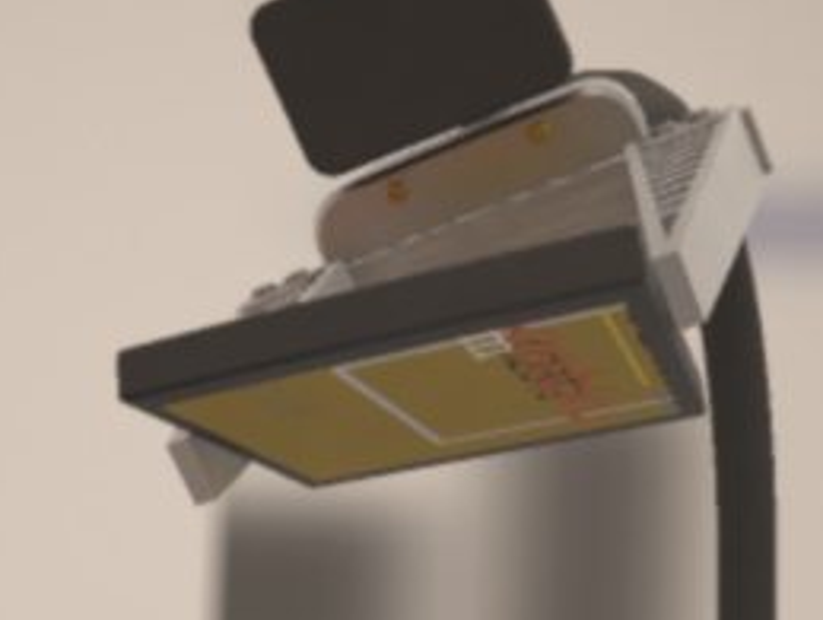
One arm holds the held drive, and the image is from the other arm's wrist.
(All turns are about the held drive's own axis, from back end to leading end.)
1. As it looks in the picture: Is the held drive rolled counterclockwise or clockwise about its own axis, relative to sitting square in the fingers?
Clockwise
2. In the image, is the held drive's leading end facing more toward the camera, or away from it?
Toward
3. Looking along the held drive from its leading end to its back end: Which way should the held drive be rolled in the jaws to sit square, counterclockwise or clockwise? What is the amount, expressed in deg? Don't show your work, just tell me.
8° counterclockwise
